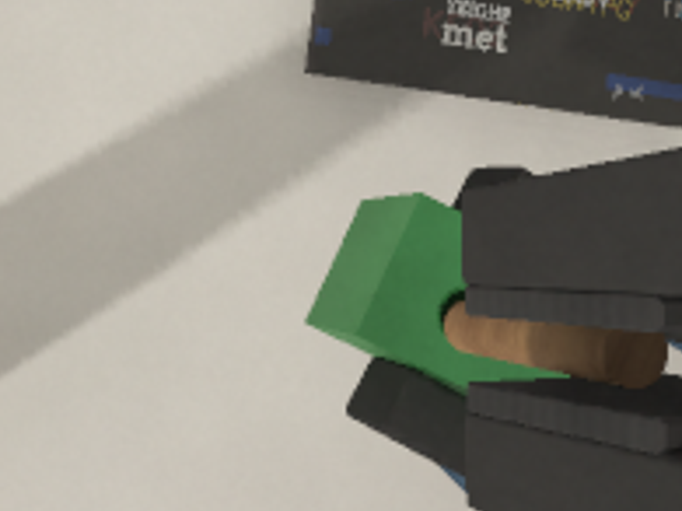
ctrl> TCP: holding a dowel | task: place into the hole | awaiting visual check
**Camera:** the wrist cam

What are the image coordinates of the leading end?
(469, 326)
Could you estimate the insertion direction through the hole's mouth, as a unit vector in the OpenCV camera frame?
[-0.24, 0.01, 0.97]
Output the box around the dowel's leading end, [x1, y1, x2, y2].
[444, 300, 494, 352]
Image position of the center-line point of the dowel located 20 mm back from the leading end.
(532, 336)
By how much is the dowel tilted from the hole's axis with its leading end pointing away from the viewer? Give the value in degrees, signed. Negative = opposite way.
0
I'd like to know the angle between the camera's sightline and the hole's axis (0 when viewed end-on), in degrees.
17
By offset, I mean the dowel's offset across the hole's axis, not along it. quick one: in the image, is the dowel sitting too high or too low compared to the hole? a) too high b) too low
b
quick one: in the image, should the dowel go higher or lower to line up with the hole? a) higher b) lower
a
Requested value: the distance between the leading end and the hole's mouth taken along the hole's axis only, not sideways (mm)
11.7
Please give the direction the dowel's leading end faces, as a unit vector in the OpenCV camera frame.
[-0.24, 0.01, 0.97]
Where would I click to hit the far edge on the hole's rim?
(491, 319)
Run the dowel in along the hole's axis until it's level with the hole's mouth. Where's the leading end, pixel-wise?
(439, 321)
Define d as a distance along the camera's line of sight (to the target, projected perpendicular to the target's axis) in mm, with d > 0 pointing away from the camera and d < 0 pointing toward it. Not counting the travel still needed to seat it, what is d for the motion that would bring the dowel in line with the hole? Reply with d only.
3.1
